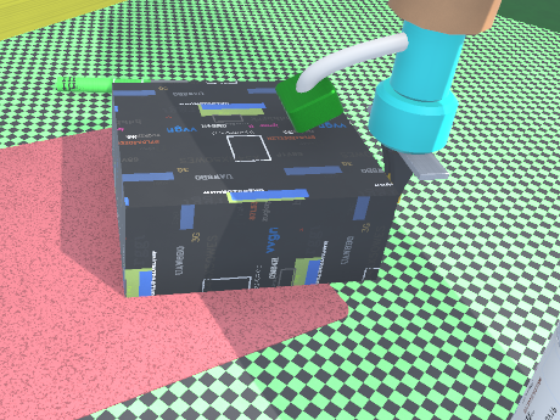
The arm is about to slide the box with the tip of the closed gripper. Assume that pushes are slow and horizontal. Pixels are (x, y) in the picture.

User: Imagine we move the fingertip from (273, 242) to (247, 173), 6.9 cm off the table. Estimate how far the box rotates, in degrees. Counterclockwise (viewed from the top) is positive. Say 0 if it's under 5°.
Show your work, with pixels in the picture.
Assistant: In the picture, it goes mostly up.
The center of mass is at (235, 175). Projected to the push's height, it's at (239, 145).
The push's line passes through the center of mass.
Pushing up, through the center of mass, slides it with almost no turn.
Answer: 0
